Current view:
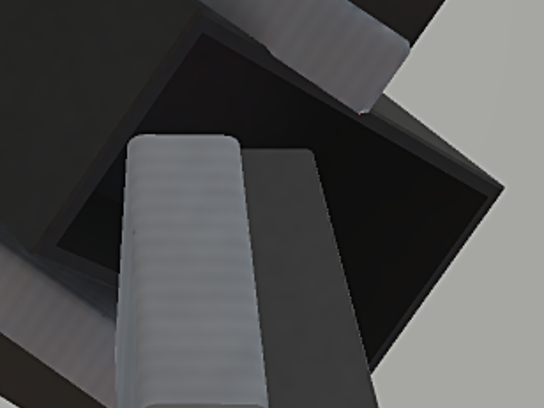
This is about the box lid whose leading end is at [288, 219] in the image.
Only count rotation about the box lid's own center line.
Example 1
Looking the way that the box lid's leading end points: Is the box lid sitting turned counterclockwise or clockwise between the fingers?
Counterclockwise
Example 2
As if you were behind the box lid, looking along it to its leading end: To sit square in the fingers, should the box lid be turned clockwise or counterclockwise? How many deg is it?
Clockwise, 7°
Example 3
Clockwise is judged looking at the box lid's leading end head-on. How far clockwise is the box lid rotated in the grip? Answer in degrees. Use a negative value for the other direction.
7
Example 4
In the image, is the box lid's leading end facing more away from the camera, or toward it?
Toward
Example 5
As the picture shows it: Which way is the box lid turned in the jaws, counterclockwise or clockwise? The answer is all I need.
Clockwise
